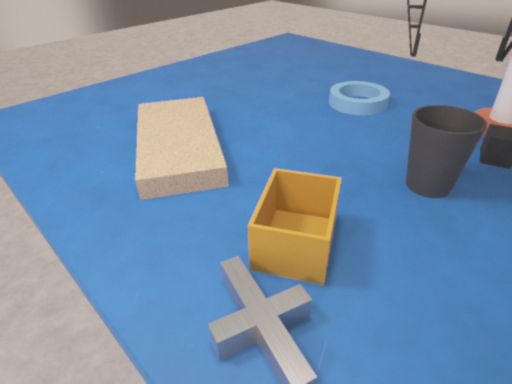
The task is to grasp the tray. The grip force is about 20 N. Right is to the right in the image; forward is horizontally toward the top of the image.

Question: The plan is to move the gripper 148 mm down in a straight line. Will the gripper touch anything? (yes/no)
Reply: no
